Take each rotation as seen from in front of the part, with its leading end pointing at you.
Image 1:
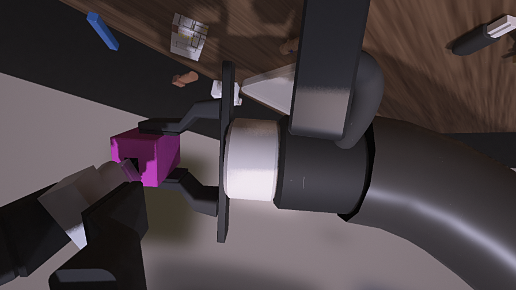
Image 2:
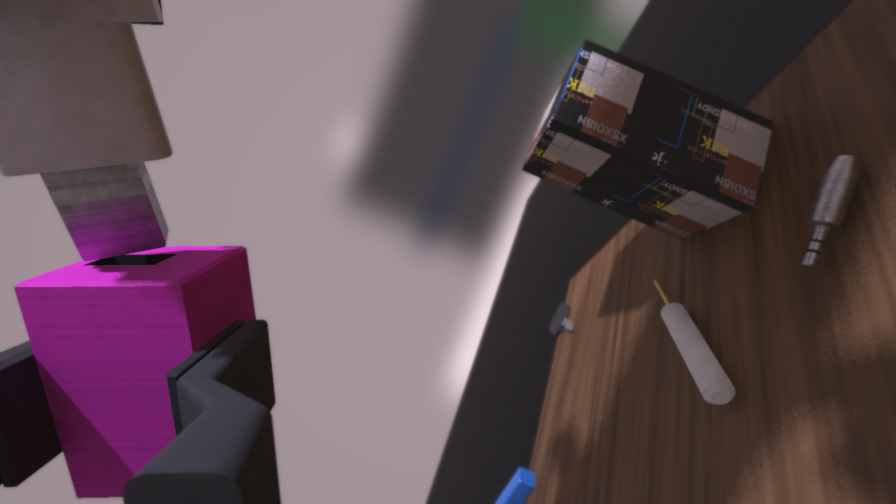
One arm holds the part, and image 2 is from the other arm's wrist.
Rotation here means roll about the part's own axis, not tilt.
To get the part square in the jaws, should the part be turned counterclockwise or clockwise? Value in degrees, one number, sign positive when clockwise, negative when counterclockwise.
-21
